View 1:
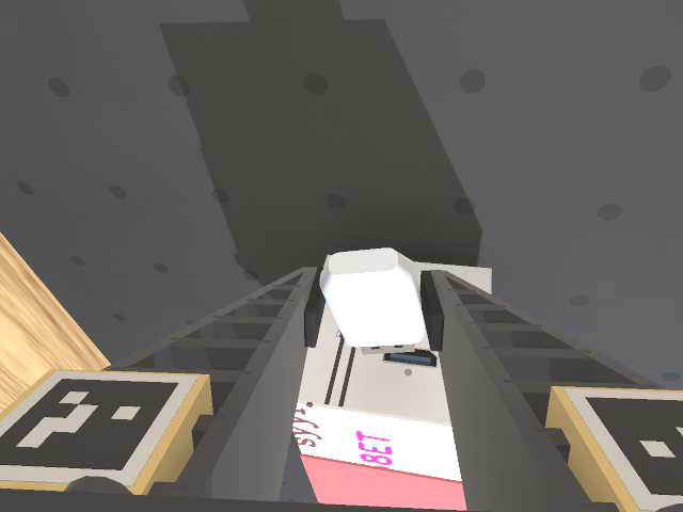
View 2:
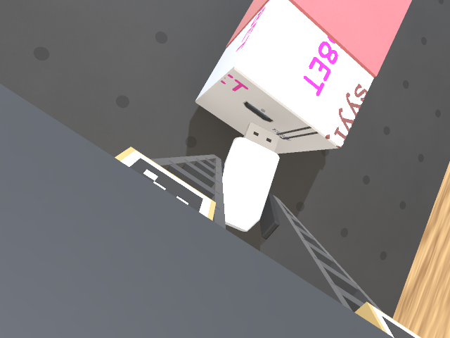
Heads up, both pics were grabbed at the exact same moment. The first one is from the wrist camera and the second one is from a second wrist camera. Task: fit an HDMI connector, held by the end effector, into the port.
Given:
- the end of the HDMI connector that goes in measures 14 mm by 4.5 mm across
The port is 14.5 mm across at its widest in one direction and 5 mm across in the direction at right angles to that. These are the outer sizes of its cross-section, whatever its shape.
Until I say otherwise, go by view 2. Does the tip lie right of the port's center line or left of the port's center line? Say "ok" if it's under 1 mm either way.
Right
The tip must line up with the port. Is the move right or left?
Left
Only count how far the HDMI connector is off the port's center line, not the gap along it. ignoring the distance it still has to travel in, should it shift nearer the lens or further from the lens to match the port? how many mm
nearer the lens, 0.8 mm
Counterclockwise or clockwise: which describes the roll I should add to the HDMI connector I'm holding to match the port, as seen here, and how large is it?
Clockwise, 9.2°.
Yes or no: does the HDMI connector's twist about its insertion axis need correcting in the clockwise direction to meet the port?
Yes
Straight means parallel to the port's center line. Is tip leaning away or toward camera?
away
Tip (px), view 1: [388, 345]
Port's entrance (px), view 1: [410, 355]
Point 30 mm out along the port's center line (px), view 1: [410, 286]
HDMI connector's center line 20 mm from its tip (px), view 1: [378, 312]
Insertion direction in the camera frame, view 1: [0.10, 0.69, 0.72]
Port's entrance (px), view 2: [257, 112]
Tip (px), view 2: [263, 130]
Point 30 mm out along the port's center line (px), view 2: [224, 172]
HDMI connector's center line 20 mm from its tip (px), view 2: [248, 171]
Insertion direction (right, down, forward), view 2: [0.47, -0.87, 0.17]
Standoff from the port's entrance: 5.7 mm
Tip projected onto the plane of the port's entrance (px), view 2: [269, 119]
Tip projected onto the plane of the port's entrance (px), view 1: [389, 357]
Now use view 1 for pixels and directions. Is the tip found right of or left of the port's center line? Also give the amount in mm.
5.9 mm left
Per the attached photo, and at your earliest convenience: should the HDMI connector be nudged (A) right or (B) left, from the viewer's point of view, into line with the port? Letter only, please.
A
